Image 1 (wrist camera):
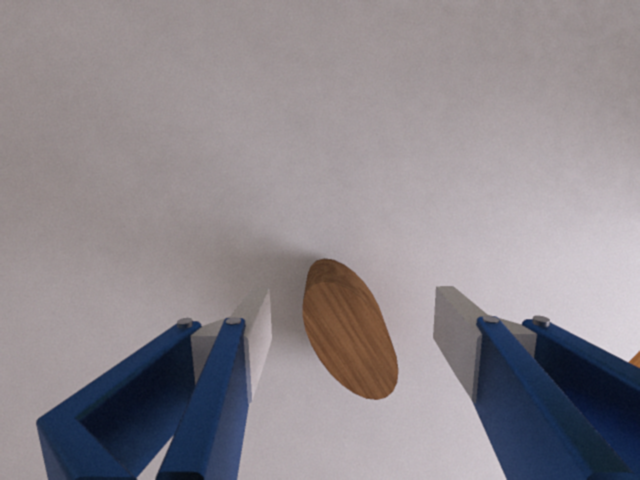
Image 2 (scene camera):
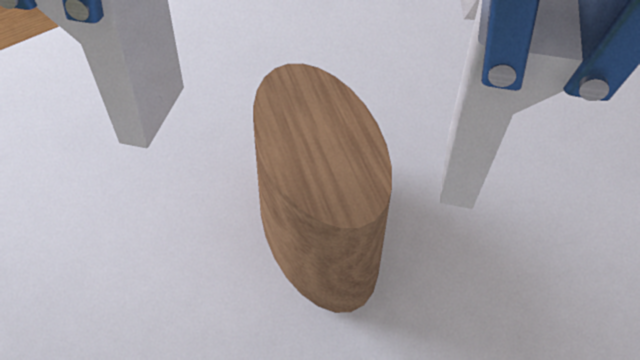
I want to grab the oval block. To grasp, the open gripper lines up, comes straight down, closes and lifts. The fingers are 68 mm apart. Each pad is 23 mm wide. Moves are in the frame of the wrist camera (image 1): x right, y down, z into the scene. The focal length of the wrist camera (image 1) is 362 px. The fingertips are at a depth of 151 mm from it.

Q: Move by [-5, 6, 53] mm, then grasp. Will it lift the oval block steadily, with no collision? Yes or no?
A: Yes
